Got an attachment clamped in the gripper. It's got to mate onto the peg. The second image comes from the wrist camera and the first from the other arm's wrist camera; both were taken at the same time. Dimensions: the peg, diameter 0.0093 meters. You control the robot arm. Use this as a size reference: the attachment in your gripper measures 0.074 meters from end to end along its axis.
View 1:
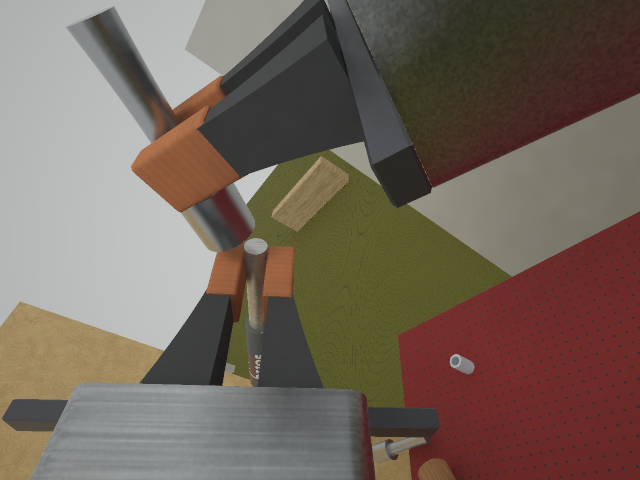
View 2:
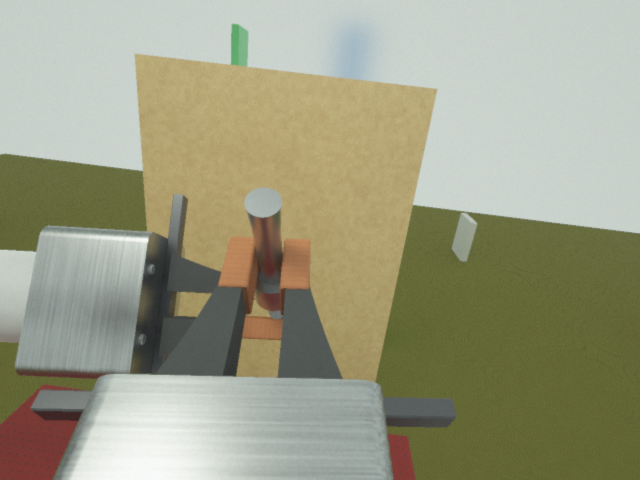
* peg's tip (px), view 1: [255, 246]
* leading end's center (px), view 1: [230, 232]
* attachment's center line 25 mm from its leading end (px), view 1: [195, 179]
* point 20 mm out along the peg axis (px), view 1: [254, 206]
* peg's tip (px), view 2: [277, 310]
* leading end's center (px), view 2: [274, 291]
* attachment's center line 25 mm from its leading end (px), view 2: [271, 269]
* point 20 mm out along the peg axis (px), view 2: [274, 311]
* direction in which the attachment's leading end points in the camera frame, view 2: [-0.06, 0.53, 0.85]
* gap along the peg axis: 8.2 mm
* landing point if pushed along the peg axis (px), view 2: [275, 292]
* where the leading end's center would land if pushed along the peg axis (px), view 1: [231, 247]

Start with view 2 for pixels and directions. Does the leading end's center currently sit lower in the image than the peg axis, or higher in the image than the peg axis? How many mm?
9.3 mm higher

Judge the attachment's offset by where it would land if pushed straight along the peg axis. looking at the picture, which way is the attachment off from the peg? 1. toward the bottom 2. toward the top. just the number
2

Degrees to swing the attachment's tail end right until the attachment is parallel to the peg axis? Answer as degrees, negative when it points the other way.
-1

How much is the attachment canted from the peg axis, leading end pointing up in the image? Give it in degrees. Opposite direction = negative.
-22

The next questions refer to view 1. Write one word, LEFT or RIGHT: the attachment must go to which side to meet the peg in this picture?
RIGHT

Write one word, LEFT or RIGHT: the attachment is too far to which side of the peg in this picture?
LEFT
